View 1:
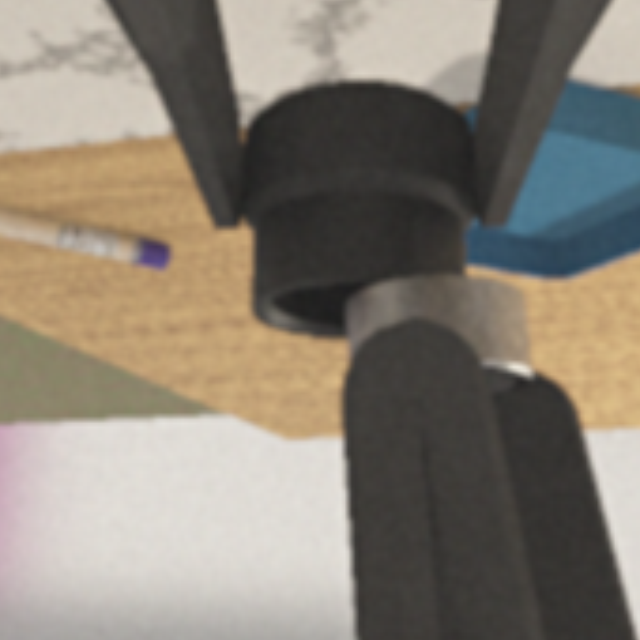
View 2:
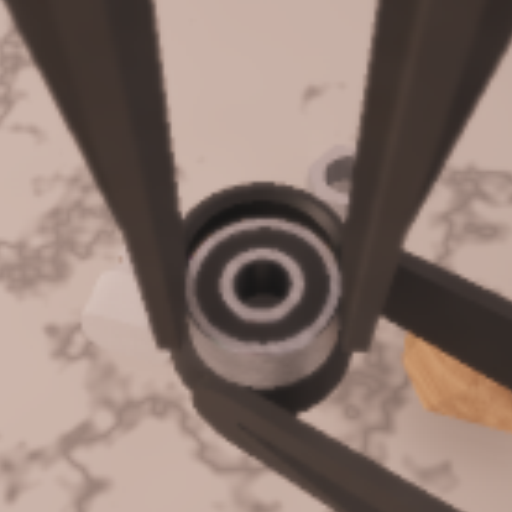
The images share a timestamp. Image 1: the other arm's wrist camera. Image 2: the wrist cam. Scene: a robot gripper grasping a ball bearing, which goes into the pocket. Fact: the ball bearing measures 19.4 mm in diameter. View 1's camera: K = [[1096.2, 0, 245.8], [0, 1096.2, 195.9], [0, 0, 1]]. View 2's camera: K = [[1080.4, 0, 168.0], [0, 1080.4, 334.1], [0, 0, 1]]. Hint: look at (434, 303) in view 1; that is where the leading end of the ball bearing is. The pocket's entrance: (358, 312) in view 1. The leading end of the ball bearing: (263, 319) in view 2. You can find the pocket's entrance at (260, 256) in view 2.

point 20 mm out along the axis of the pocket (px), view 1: (359, 490)
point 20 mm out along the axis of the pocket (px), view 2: (261, 162)
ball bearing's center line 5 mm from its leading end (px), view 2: (262, 300)
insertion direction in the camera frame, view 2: [0.07, 0.49, 0.87]
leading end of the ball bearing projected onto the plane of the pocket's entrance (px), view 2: (263, 321)
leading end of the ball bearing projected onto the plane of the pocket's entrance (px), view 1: (433, 297)
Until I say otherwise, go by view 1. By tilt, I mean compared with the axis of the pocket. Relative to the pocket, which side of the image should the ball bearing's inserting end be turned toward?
Right
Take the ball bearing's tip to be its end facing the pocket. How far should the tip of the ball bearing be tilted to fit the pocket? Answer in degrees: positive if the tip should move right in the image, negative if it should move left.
+3°
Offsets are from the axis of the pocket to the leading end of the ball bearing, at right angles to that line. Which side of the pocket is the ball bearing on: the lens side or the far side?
the lens side
